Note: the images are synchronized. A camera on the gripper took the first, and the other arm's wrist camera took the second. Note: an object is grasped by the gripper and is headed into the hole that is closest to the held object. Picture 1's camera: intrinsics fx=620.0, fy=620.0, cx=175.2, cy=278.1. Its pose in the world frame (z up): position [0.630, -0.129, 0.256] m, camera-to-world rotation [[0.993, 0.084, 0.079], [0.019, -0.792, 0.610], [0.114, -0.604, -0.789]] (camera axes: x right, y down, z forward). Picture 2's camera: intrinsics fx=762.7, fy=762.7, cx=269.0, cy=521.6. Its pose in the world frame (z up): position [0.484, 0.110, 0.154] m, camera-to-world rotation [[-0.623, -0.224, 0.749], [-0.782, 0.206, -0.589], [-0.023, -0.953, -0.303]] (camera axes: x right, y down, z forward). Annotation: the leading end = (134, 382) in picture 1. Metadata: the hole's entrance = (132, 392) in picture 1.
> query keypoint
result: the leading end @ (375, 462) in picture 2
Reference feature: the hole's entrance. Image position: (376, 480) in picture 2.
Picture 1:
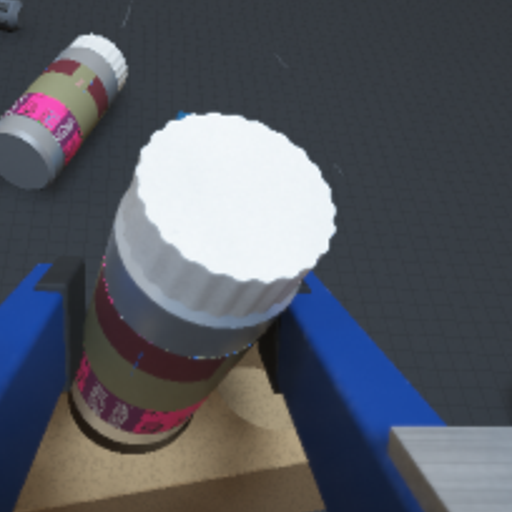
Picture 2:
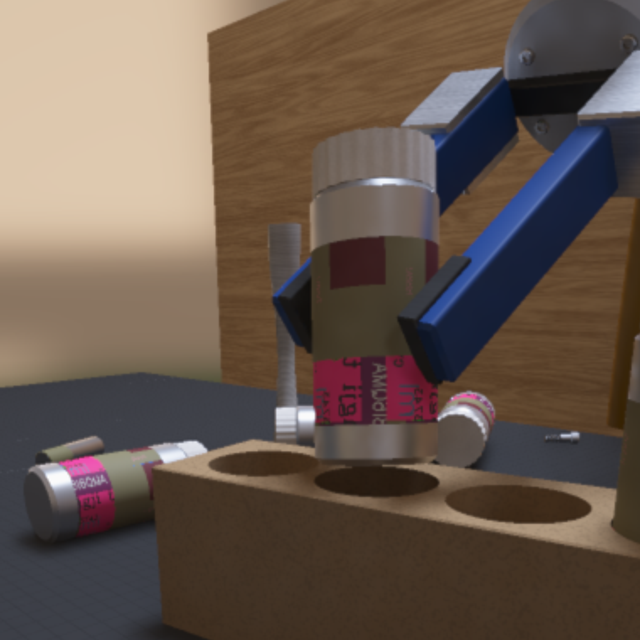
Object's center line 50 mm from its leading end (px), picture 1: (181, 296)
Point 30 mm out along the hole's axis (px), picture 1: (140, 335)
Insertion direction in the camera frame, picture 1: [-0.11, 0.60, 0.79]
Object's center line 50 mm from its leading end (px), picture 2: (374, 284)
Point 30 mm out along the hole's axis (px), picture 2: (378, 376)
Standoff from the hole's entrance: 5.3 mm
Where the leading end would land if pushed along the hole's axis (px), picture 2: (375, 480)
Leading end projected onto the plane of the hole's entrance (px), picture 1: (133, 391)
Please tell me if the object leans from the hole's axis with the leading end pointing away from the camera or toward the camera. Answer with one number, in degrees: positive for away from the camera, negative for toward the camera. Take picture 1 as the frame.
6
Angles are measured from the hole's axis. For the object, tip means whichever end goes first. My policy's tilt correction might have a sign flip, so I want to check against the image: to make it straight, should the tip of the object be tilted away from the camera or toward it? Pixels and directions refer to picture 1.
The tip should be tilted toward the camera.
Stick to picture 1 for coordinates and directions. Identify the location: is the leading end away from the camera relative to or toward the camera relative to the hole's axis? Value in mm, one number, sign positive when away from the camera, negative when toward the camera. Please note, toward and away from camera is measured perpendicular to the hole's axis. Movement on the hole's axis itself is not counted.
0.3
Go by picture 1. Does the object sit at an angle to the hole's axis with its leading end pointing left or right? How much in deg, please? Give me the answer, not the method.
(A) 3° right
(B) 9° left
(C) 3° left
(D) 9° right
B
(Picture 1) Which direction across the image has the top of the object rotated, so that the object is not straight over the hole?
Right
